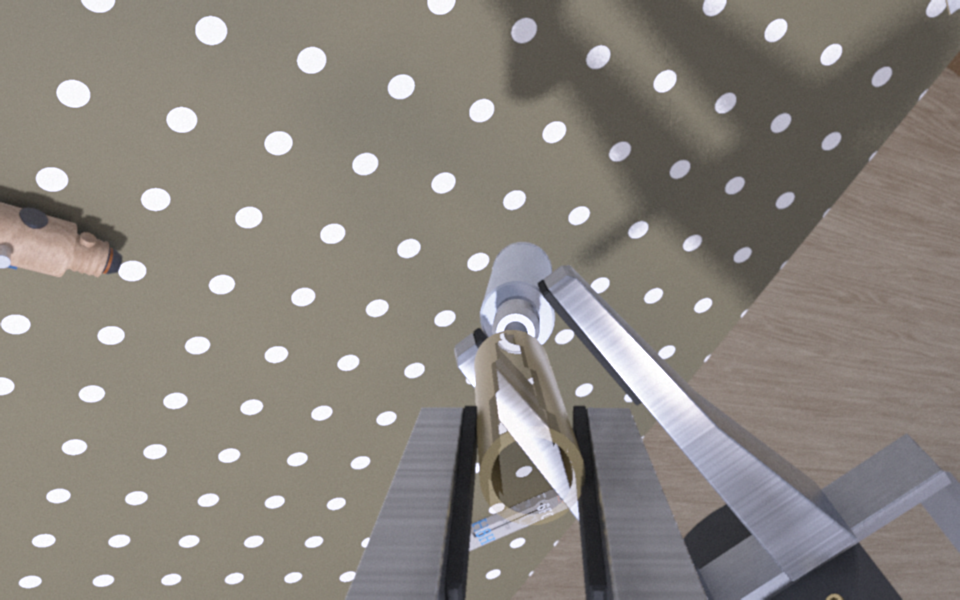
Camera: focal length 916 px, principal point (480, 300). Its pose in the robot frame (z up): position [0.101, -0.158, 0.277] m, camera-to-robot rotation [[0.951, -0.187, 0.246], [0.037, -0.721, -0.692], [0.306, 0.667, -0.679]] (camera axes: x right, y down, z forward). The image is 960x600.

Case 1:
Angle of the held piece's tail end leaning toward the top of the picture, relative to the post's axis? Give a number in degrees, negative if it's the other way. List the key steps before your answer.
Leading end at (511, 365)
50 mm back along its center line: (530, 465)
If it were straight, that would be at (500, 463)
The difference has a component of 2.0 px toward the bottom of the picture
At about 6.71 px/mm, that's 2.0 / 6.71 = 0.3 mm
Its tail end leans asin(0.3 / 50) = 0° that way
=> 0
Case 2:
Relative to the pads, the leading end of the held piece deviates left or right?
Left
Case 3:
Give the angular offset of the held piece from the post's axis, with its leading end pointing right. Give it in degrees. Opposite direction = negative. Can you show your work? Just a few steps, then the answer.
Leading end at (511, 365)
50 mm back along its center line: (530, 465)
If it were straight, that would be at (500, 463)
The difference has a component of 29.9 px right
At about 7.13 px/mm, that's 29.9 / 7.13 = 4.2 mm
Its tail end leans asin(4.2 / 50) = 5° that way, so its leading end points left
=> -5
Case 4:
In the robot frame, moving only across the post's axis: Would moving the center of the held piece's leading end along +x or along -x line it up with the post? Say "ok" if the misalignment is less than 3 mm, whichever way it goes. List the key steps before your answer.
Move right ≈ 0.2 mm, along [0.93, 0.07, 0.36]
Move toward the bottom of the picture ≈ -0.1 mm, along [-0.13, -0.85, 0.51]
x: 0.2 × 0.93 + -0.1 × -0.13 = 0.2 mm
=> ok
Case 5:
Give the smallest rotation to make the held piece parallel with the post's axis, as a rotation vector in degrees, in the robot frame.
[-1, -4, 2]
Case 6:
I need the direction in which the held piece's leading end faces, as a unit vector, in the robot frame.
[0.26, -0.52, -0.81]
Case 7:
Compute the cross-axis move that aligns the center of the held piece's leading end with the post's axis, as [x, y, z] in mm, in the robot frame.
[0.2, 0.1, 0.0]
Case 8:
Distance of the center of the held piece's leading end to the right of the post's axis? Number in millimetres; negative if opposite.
-0.2
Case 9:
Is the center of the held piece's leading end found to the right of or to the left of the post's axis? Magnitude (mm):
0.2 mm left
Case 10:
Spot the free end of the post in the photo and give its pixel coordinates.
(515, 332)
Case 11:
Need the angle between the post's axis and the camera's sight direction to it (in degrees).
14
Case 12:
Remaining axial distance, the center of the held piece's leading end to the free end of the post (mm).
Can't tell exactly from nearly end-on: probably 8 to 29 mm. A look from the side would help.
